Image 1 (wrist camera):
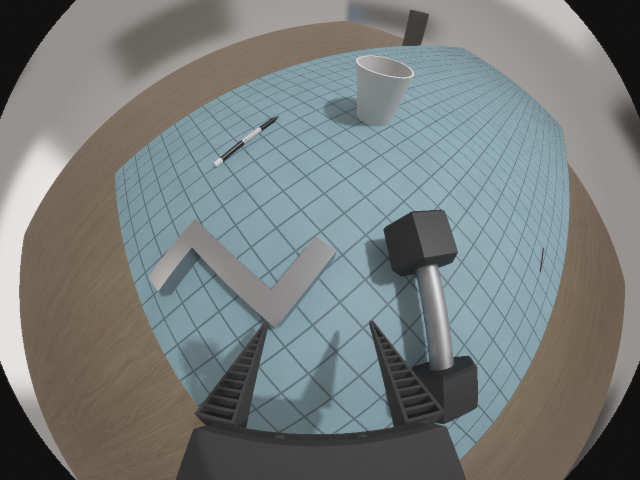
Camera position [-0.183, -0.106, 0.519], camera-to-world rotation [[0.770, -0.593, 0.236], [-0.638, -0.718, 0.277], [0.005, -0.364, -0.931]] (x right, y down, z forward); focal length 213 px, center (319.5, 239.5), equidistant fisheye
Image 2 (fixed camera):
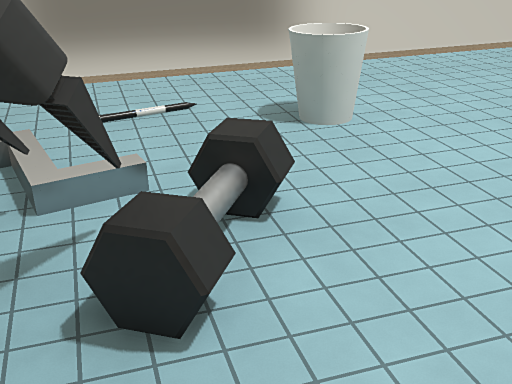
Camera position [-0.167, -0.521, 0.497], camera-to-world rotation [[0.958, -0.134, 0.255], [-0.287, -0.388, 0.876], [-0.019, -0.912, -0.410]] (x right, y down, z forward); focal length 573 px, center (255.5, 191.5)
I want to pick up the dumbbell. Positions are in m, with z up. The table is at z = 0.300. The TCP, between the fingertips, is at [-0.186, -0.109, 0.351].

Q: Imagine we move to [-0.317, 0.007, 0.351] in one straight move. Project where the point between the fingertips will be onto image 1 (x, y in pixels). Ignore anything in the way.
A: [144, 298]

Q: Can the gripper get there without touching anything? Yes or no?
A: Yes
